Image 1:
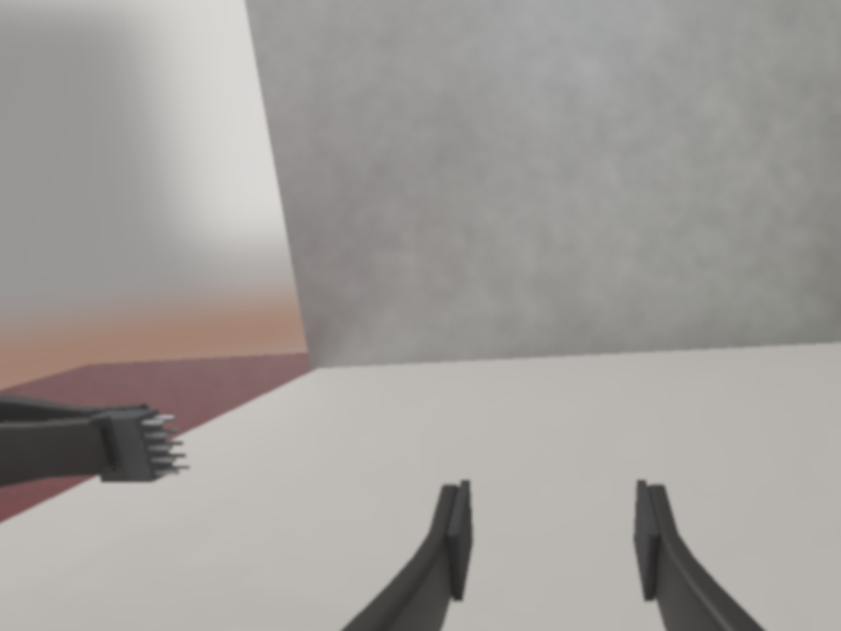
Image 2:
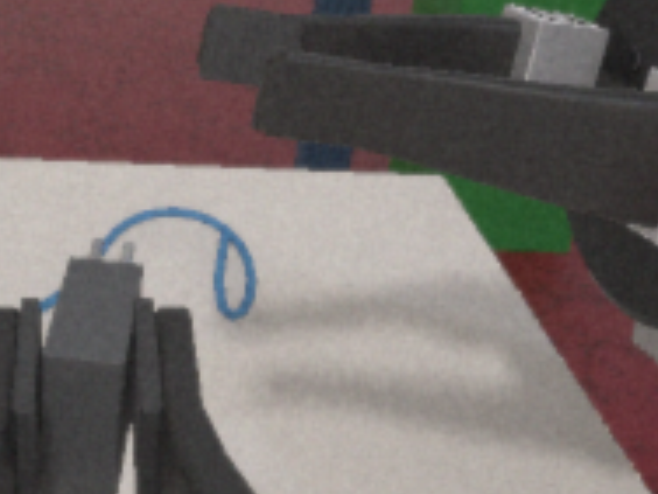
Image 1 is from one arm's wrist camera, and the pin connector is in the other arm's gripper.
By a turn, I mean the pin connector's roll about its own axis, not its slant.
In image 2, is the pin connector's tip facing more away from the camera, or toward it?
Away
